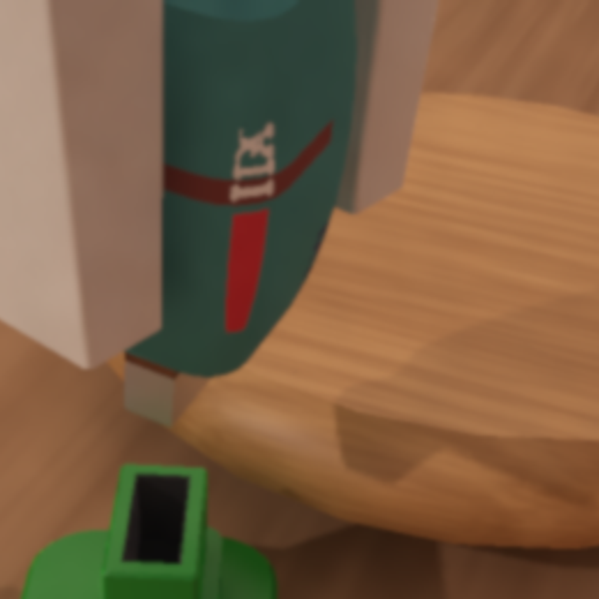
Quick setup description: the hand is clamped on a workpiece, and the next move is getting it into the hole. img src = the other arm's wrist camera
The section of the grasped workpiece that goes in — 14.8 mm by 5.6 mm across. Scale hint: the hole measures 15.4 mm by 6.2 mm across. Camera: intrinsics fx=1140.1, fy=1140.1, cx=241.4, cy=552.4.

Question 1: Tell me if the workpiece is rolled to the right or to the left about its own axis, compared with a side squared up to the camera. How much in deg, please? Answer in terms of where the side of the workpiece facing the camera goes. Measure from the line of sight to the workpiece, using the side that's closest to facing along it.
25 deg left
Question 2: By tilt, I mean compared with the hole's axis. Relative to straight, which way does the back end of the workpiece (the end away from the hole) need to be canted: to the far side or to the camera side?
Far side
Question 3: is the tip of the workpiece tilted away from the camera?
yes
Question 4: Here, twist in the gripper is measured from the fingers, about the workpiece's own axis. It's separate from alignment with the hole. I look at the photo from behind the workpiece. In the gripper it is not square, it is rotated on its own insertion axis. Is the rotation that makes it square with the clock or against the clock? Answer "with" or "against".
with
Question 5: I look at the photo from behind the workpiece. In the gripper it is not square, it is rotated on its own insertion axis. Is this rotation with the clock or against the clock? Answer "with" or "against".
against
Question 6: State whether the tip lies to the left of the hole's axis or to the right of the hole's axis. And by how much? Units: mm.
3 mm right
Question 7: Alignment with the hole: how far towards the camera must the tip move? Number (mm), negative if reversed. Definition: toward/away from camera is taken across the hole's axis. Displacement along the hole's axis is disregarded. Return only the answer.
+4
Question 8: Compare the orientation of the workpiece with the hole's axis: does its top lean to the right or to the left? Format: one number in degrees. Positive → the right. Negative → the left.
+3
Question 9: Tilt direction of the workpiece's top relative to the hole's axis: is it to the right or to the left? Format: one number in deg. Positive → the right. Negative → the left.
+3
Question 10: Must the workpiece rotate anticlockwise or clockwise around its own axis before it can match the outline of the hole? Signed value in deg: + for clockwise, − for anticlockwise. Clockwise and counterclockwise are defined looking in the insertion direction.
-23
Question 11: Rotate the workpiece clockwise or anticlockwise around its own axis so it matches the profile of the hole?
anticlockwise
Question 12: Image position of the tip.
(180, 381)
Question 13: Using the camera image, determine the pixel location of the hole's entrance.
(157, 516)
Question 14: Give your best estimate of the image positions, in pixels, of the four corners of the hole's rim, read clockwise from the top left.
(137, 474), (188, 476), (179, 562), (123, 560)
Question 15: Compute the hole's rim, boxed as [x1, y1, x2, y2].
[123, 474, 188, 562]
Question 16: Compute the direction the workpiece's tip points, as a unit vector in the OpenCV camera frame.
[-0.09, 0.66, 0.74]
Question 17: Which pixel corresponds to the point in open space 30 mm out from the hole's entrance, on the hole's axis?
(153, 285)
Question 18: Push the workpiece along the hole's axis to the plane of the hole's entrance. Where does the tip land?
(180, 497)
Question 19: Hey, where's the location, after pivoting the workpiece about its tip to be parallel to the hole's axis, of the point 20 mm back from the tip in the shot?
(180, 209)
